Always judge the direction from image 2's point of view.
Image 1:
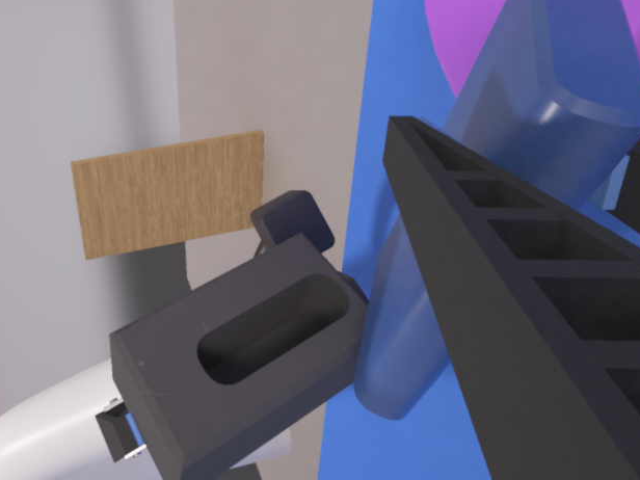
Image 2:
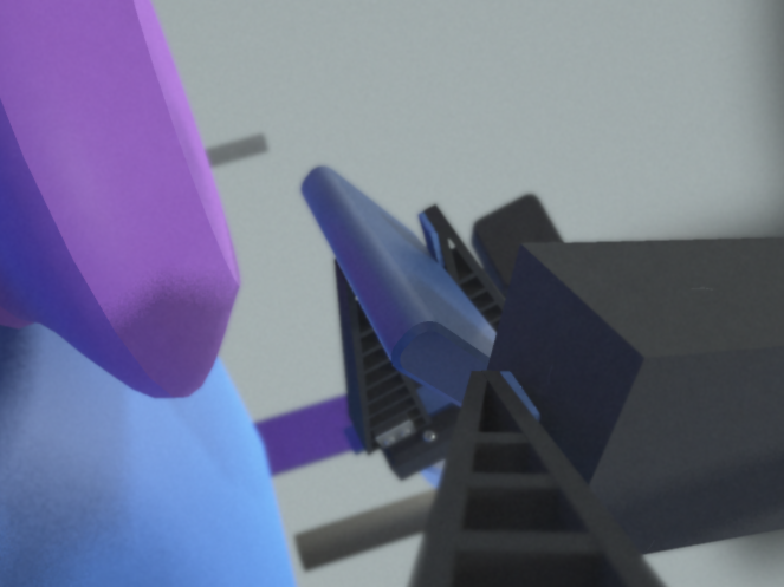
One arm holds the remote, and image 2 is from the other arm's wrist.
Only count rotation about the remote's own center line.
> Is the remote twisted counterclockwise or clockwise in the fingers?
Counterclockwise
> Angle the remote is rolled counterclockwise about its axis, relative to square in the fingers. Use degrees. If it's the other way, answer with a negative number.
25
